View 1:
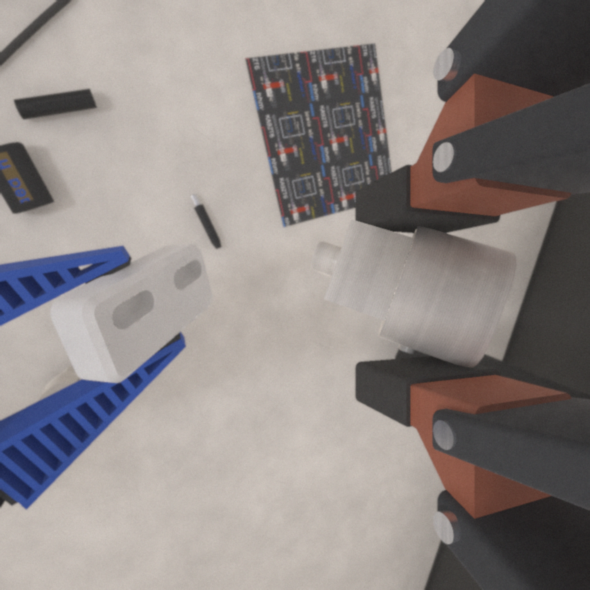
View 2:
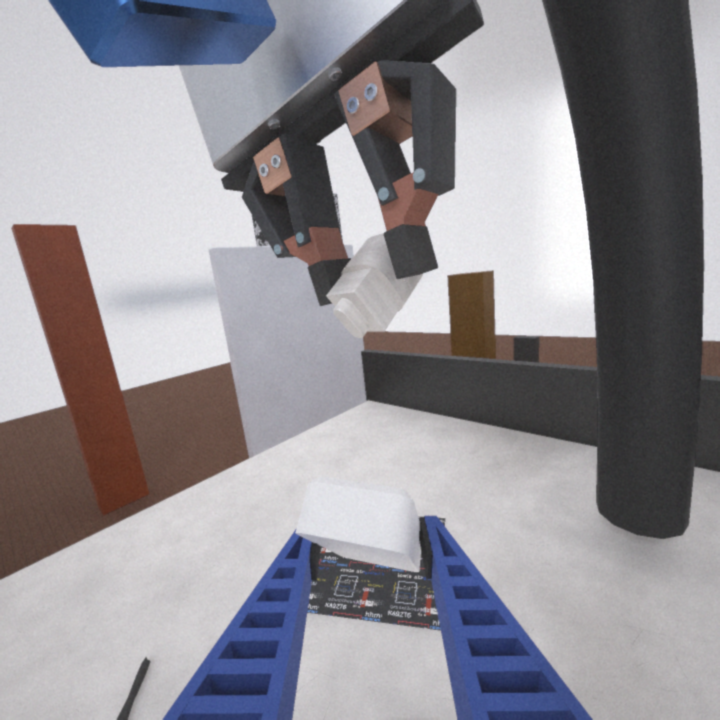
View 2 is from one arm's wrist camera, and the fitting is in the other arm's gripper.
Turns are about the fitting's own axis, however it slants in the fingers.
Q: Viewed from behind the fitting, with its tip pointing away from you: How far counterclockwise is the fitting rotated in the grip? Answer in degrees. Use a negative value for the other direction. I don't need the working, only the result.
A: -2

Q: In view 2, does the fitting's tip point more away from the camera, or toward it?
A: Toward
